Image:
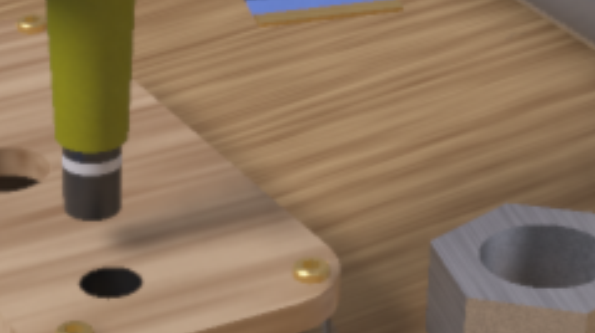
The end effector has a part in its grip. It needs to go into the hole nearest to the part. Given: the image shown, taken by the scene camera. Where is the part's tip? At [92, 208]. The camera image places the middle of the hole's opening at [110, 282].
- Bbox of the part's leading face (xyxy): [63, 195, 121, 222]
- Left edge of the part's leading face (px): [63, 209]
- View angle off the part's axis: 63°
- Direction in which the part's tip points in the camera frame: [0.04, 0.82, 0.57]

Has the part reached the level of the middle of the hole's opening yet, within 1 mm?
No
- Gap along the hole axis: 5.8 mm
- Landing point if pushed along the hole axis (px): [94, 247]
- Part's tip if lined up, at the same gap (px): [109, 242]

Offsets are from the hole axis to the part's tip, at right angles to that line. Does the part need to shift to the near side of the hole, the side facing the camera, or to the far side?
near

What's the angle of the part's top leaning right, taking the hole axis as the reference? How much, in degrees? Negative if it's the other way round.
1
